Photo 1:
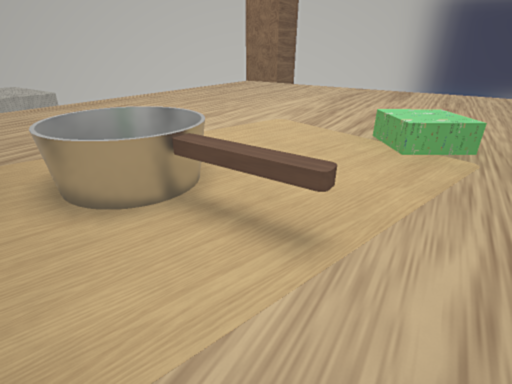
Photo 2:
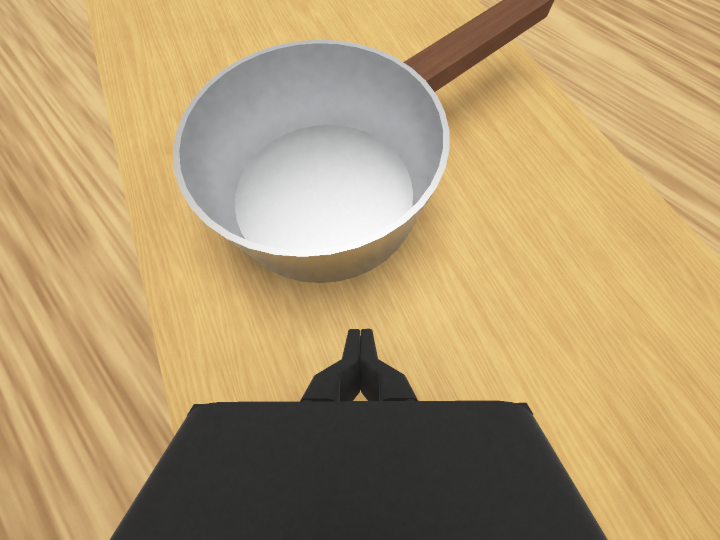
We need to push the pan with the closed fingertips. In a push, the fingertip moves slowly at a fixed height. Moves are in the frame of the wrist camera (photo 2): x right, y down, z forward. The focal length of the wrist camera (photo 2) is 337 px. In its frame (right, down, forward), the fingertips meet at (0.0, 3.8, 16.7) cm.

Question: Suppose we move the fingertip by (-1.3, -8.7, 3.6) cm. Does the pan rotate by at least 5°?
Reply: No.
